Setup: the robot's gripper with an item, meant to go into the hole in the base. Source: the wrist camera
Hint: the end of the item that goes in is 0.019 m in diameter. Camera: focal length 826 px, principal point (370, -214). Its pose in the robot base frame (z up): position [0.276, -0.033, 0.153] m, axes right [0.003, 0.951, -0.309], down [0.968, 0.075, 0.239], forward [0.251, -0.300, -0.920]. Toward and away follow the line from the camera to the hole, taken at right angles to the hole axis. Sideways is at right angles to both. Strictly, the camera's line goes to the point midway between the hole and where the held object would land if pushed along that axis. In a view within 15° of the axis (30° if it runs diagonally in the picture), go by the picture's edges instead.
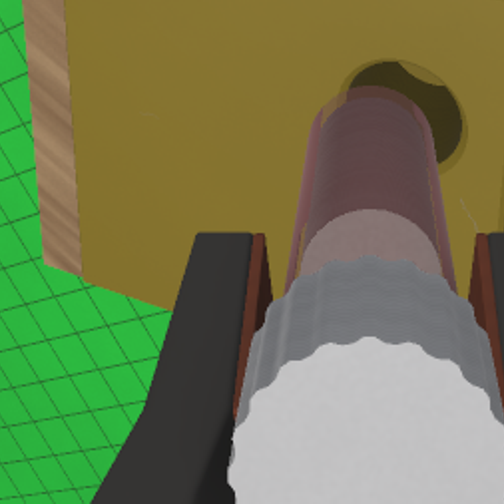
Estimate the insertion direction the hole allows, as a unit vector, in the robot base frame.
[0.00, 0.00, -1.00]

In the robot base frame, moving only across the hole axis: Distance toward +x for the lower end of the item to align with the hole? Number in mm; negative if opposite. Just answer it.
2

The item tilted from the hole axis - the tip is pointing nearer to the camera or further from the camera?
further

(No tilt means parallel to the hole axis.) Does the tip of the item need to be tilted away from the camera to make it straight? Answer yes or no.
no

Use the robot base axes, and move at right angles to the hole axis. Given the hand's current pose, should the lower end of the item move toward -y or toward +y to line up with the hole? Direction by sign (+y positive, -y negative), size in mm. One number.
2

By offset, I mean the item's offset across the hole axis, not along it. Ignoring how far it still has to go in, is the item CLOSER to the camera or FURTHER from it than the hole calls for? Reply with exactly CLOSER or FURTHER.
CLOSER

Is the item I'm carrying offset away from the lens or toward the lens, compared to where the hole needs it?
It's offset toward the lens.

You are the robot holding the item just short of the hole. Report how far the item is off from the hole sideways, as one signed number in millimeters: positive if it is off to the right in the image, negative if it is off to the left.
-3 mm

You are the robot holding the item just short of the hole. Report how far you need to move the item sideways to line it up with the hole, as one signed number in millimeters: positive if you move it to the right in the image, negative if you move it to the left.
+3 mm

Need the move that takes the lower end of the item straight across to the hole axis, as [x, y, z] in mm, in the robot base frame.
[2.1, 2.0, 0.0]

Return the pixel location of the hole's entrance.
(400, 120)

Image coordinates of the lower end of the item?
(370, 144)

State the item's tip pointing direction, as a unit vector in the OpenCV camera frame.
[0.00, -0.05, 1.00]

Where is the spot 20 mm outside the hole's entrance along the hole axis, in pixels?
(361, 207)

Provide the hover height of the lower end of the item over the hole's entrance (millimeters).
10 mm

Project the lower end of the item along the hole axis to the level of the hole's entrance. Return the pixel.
(388, 106)

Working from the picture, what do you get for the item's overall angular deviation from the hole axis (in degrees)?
21 deg
